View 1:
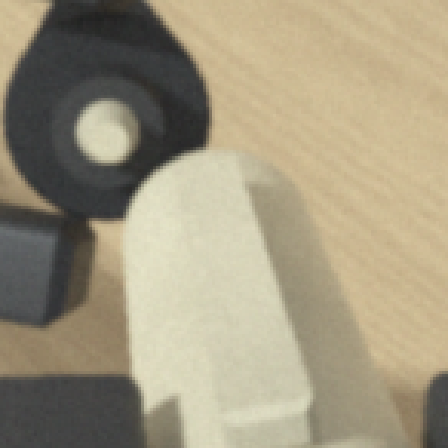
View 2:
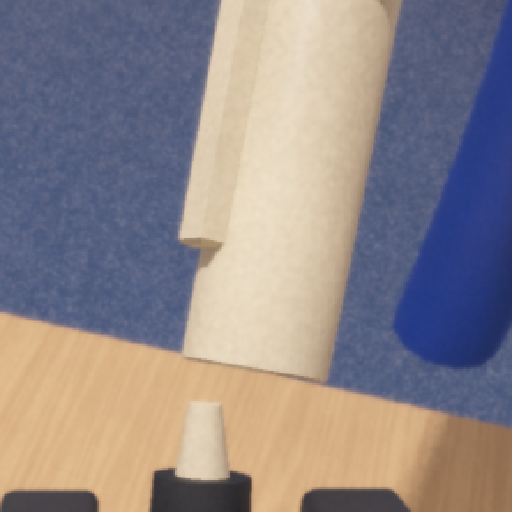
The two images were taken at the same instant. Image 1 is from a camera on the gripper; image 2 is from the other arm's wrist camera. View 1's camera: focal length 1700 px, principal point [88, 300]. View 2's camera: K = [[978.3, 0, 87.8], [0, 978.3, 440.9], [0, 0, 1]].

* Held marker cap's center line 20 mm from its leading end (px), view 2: [291, 163]
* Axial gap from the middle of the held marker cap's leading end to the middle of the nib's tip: 2.5 mm
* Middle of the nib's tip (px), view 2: [205, 403]
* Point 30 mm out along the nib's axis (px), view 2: [222, 48]
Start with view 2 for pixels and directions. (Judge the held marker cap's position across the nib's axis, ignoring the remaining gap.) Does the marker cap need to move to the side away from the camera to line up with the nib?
No
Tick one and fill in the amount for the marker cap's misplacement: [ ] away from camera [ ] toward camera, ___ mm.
Away from camera, 9.9 mm
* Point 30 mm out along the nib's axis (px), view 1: [113, 204]
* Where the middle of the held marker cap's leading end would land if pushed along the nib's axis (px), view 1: [215, 235]
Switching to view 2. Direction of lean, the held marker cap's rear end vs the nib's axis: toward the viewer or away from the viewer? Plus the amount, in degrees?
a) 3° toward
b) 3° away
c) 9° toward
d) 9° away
b
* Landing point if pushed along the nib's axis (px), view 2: [251, 396]
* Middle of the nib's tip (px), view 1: [108, 142]
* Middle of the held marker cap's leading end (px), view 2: [253, 371]
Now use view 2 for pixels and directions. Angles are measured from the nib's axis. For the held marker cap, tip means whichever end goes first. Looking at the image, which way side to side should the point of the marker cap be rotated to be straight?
Right
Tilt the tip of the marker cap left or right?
Right
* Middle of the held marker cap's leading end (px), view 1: [217, 240]
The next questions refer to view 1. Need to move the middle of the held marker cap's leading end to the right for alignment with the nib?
No
